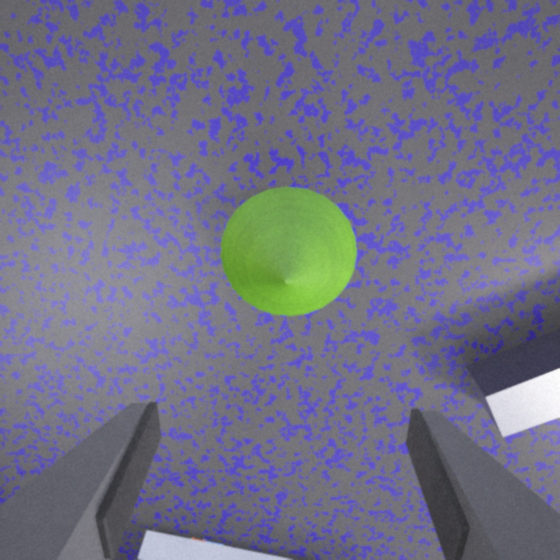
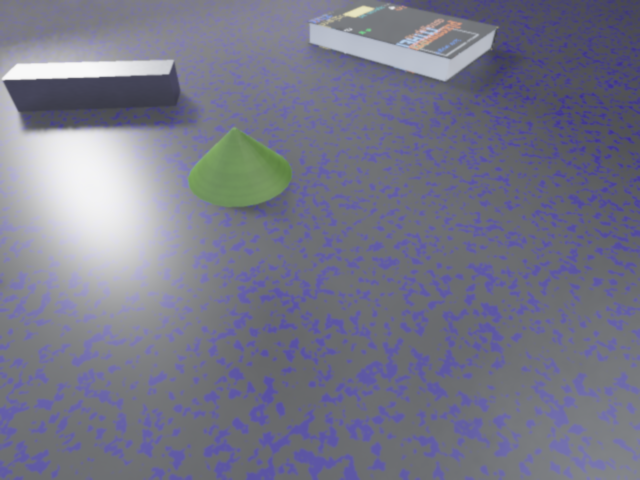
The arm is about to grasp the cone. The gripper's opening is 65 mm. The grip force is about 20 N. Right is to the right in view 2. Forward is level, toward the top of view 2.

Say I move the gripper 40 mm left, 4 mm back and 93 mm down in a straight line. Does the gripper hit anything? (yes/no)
no
